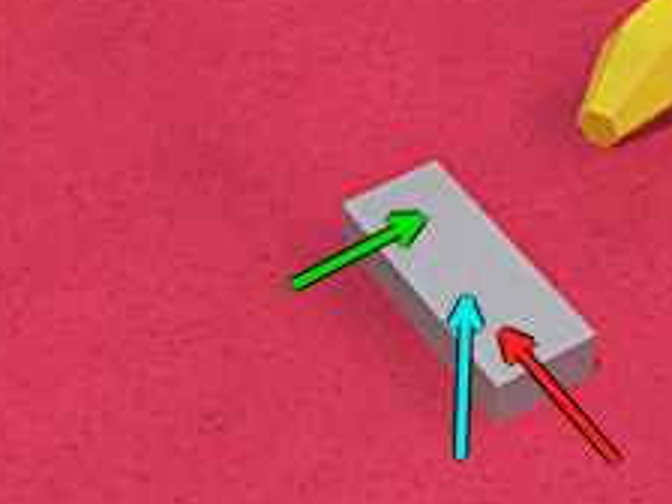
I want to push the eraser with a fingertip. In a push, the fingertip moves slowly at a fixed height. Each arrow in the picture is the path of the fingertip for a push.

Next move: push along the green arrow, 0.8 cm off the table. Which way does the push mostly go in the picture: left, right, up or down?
right

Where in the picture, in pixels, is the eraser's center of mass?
[464, 287]

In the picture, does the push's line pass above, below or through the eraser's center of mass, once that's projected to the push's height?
Above it

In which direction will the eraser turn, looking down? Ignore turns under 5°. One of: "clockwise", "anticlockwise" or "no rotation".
clockwise
